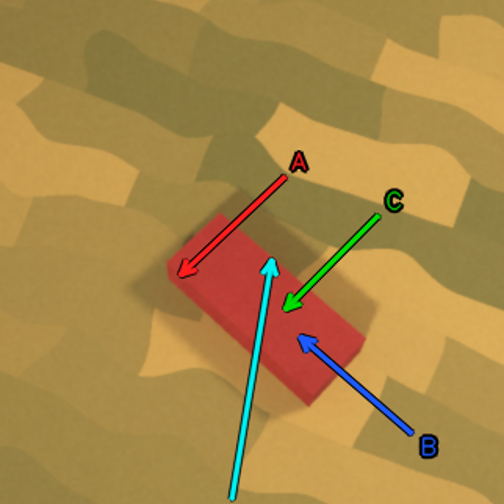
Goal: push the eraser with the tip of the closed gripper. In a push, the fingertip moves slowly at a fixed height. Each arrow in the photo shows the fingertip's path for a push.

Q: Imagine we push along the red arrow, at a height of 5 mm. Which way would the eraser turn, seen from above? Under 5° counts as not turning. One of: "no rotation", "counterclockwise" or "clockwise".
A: counterclockwise
